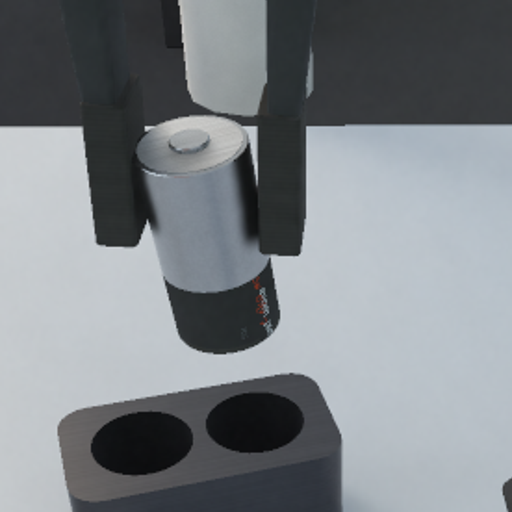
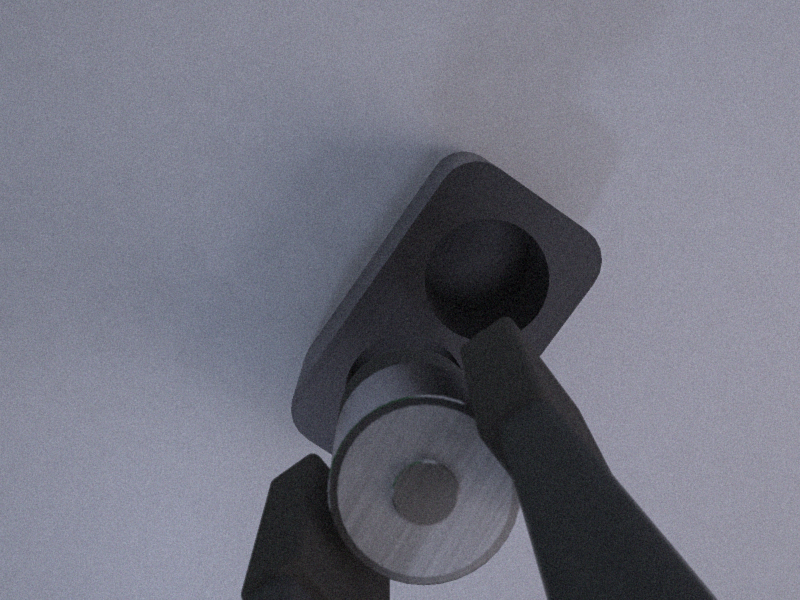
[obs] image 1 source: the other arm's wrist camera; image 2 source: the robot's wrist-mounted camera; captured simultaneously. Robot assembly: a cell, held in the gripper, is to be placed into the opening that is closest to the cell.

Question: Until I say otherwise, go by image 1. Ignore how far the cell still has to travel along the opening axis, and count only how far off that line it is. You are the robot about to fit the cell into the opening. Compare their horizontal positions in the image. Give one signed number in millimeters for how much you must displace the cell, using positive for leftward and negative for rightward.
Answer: -4.7 mm
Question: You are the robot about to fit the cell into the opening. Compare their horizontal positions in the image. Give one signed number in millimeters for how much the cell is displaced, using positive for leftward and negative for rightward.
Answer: +4.7 mm
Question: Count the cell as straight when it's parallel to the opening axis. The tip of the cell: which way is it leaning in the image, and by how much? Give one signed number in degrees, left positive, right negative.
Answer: -5.9°
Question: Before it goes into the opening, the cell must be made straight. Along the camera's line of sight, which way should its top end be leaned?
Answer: Away from the camera
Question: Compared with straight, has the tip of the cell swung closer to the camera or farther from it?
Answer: farther
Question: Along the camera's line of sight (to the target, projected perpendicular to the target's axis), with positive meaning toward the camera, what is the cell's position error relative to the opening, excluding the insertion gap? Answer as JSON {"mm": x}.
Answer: {"mm": 4.8}
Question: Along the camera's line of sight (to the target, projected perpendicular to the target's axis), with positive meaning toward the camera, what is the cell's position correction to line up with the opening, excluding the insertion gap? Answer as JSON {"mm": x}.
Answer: {"mm": -4.8}
